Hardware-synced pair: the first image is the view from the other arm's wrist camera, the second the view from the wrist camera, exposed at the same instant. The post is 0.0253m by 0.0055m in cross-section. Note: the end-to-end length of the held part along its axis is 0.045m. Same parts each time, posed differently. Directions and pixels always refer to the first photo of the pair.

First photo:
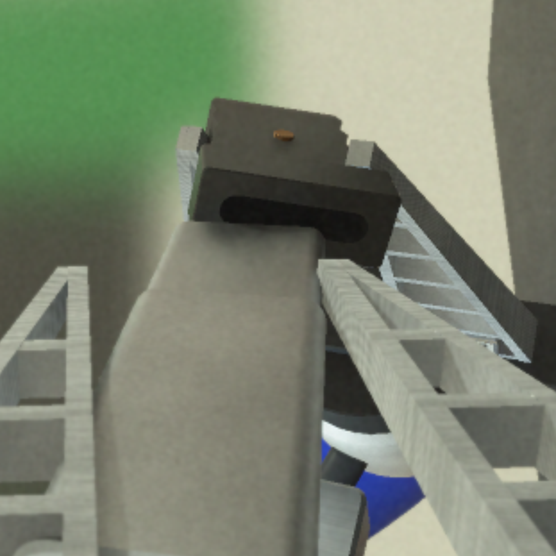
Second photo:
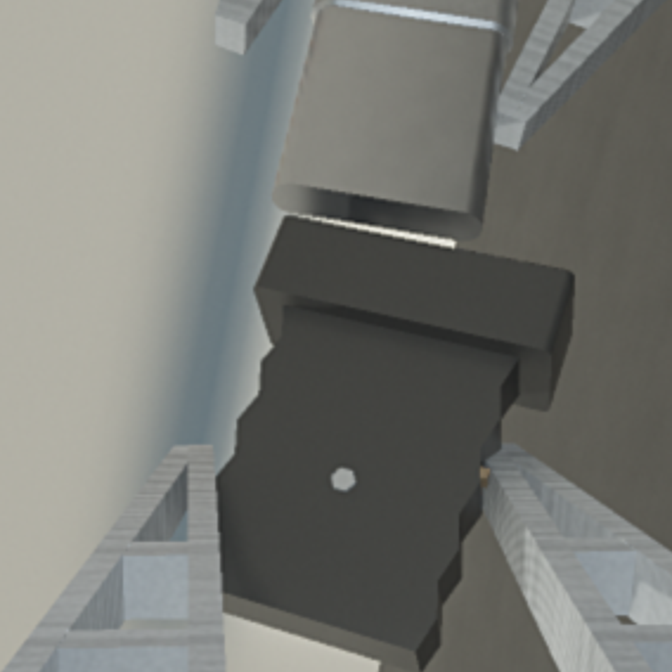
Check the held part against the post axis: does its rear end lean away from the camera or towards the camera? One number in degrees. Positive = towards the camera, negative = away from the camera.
6.8

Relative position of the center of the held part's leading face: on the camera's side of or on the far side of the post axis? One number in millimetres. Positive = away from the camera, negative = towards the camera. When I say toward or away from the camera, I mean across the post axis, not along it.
-2.8

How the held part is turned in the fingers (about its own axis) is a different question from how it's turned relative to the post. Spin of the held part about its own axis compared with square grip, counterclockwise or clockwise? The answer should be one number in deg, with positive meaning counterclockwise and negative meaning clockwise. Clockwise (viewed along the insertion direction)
13.2

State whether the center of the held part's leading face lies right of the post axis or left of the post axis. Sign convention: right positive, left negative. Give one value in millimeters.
6.9

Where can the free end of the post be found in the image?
[247, 239]

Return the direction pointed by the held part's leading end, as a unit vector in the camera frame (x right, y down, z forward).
[-0.07, 0.46, -0.89]

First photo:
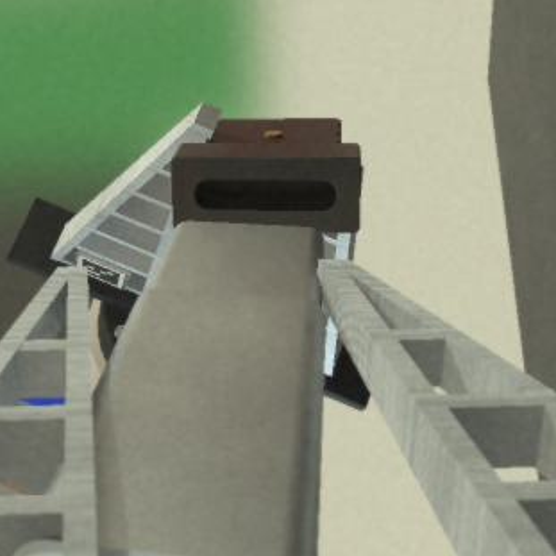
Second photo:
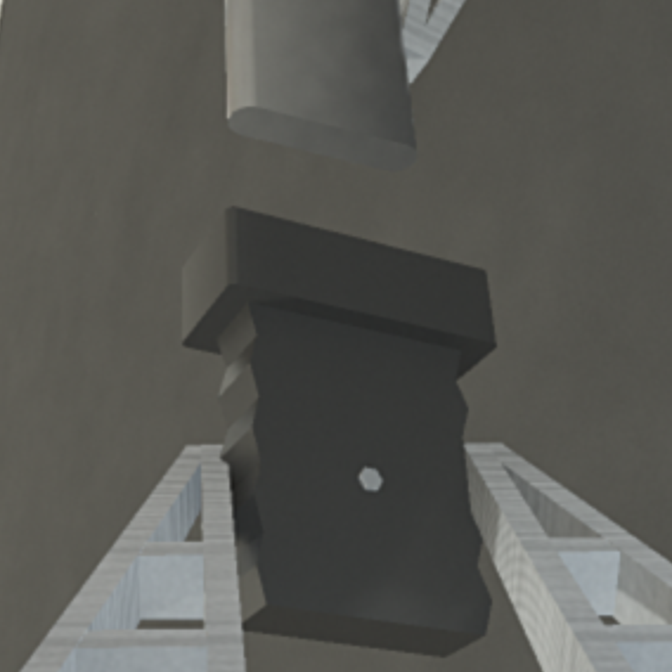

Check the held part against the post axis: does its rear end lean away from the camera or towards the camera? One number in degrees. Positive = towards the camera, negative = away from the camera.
0.0

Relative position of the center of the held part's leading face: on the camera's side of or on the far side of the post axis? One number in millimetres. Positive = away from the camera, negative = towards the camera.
-2.6

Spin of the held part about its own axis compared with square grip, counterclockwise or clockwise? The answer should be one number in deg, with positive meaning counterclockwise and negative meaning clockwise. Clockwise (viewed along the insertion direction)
-22.8

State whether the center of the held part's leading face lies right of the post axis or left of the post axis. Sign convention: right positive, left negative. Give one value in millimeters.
0.9

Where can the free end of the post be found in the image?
[247, 239]

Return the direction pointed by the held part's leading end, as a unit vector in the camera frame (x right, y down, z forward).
[-0.23, 0.33, -0.92]

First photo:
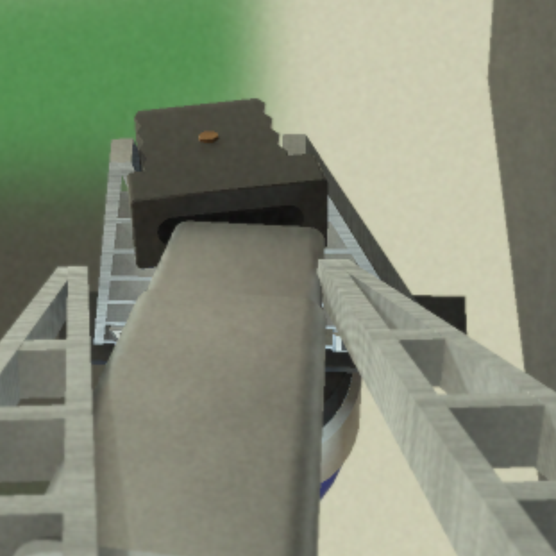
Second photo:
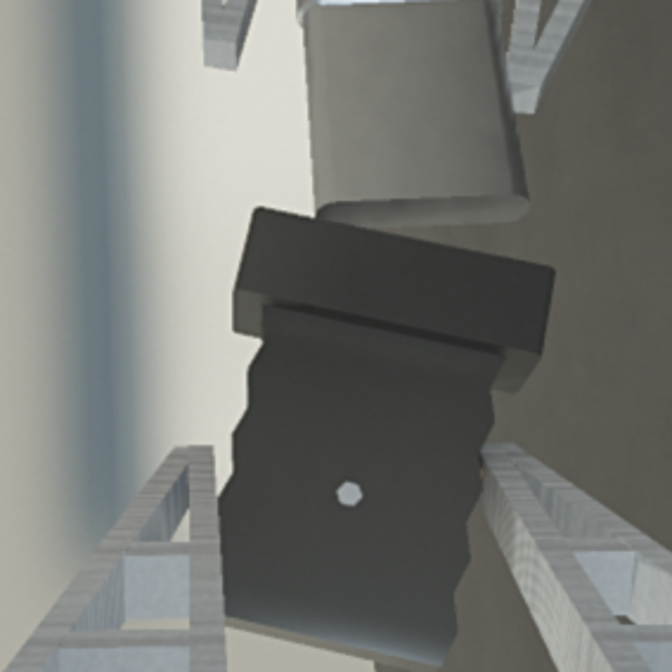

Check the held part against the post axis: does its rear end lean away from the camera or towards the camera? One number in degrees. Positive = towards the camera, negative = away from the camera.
7.4

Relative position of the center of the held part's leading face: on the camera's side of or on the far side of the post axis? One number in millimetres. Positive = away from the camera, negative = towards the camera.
0.9

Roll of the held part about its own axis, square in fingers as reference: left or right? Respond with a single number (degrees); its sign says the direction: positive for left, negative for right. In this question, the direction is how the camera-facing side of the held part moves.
-1.5

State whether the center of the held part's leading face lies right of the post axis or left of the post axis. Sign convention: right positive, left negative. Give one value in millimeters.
-3.4

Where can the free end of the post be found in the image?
[247, 239]

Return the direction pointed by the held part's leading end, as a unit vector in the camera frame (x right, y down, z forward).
[0.03, 0.50, -0.87]
